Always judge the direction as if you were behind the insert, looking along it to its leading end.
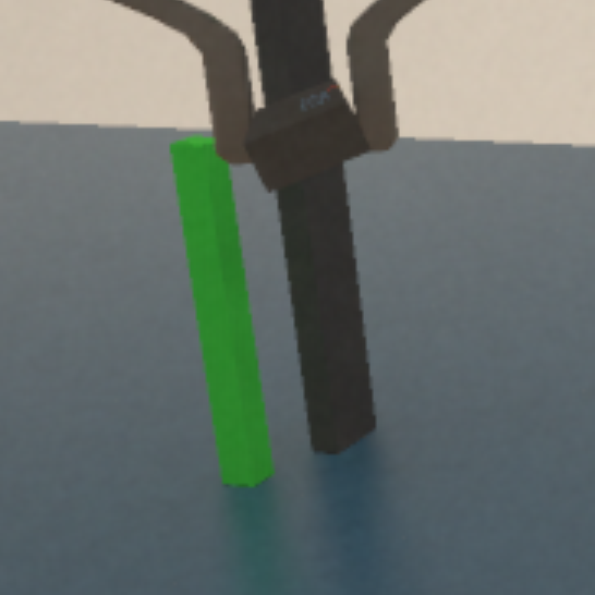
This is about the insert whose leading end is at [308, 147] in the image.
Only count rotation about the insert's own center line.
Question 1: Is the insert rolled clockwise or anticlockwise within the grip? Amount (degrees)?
18° clockwise
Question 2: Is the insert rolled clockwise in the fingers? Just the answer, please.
Yes
